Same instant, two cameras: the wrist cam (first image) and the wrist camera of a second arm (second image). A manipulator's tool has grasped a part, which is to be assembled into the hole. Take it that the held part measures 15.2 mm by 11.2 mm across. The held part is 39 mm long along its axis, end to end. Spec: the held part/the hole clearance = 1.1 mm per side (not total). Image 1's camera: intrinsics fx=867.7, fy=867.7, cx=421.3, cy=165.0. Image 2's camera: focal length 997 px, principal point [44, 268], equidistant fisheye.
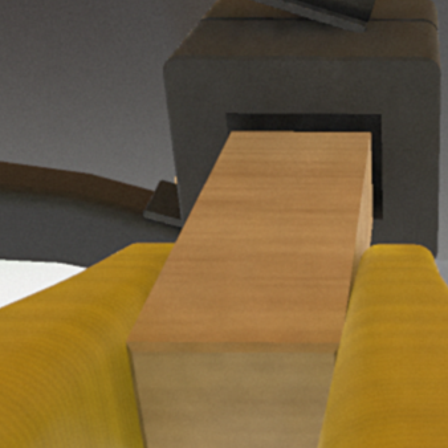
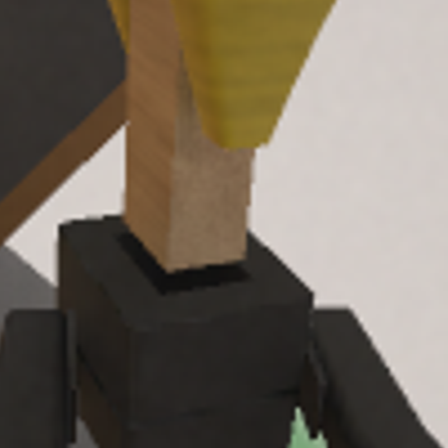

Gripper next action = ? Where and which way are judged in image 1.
It's lined up and straight, so push it straight in.
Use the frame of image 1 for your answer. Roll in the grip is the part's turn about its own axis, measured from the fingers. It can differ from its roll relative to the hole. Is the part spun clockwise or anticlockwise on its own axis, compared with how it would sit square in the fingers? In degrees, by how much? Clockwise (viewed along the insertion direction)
0 deg
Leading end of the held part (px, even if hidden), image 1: [304, 176]
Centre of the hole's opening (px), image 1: [306, 167]
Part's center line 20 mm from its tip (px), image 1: [277, 270]
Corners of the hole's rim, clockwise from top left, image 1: [225, 112], [381, 113], [383, 219], [235, 218]
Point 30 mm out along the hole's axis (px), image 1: [263, 320]
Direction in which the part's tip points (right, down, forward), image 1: [0.00, -0.43, 0.90]
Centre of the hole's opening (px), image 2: [180, 256]
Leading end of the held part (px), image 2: [181, 242]
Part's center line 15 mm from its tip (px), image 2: [188, 139]
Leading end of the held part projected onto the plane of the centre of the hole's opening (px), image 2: [180, 256]
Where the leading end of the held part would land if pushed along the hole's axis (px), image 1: [306, 167]
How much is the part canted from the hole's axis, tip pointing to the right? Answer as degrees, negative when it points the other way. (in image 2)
0
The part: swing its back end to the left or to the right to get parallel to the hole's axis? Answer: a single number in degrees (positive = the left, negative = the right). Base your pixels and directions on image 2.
0
